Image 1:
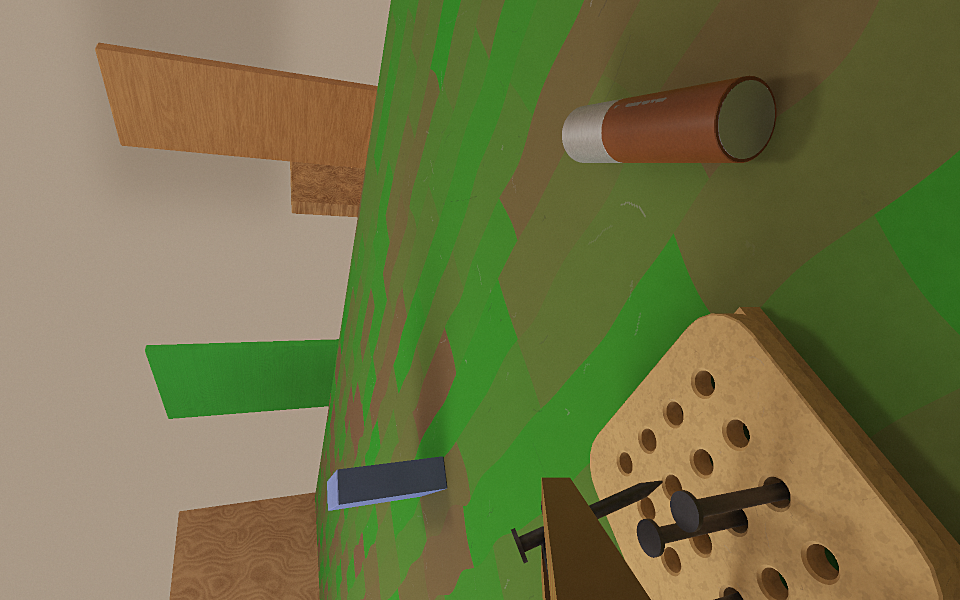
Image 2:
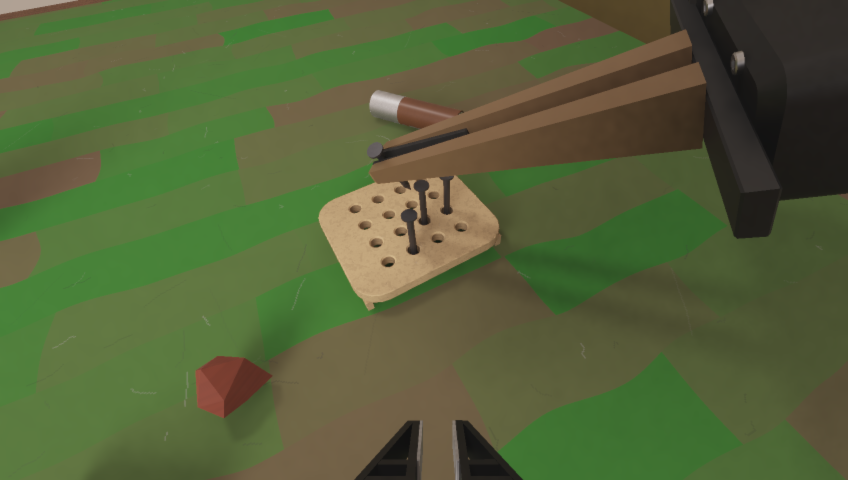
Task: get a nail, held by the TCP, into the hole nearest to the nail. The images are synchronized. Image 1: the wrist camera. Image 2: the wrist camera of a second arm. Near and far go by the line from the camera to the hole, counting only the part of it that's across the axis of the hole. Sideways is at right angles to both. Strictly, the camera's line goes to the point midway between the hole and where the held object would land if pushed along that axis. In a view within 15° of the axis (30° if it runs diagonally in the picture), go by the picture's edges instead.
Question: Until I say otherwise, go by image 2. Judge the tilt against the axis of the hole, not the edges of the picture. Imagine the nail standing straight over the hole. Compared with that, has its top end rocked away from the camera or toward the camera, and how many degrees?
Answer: Toward the camera, 15.3 degrees.

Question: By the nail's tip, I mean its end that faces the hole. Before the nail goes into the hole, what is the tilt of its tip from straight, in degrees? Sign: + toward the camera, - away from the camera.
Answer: -15.3°

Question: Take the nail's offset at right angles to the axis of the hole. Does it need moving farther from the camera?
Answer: Yes.

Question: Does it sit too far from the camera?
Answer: No.

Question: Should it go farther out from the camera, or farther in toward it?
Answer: Farther out from the camera, 3 mm.

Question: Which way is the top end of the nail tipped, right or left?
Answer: It's tipped left.
